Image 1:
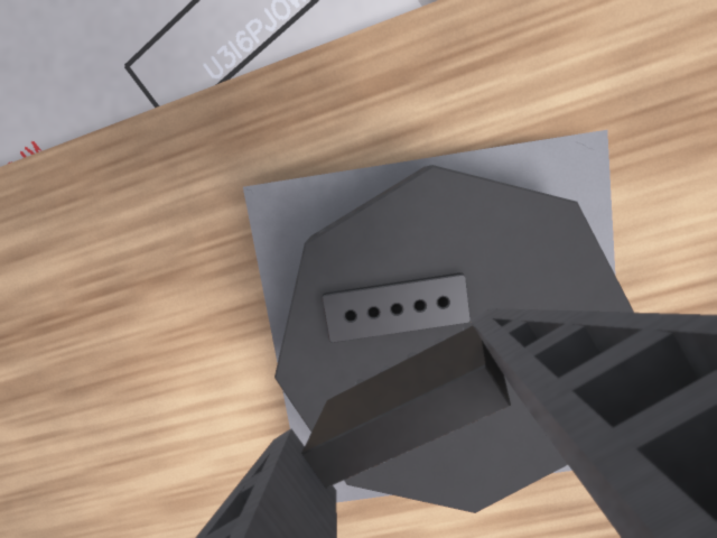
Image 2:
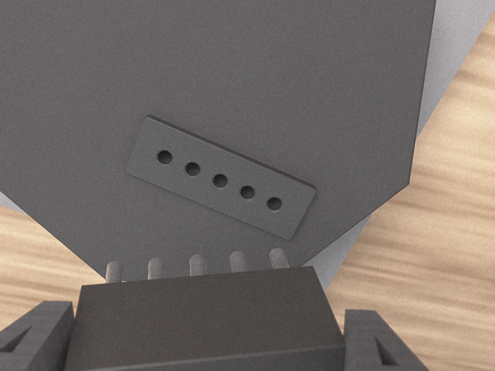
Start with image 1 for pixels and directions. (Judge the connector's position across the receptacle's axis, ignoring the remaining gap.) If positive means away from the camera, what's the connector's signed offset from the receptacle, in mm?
+1.1 mm
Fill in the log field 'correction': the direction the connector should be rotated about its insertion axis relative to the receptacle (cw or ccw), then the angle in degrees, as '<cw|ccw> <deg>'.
cw 24
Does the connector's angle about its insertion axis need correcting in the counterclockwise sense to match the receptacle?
No.
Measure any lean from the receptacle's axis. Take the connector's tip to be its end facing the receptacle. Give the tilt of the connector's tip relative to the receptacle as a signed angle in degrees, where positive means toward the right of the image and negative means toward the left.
+11°
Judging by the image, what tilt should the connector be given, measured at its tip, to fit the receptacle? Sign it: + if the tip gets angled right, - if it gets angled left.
-11°
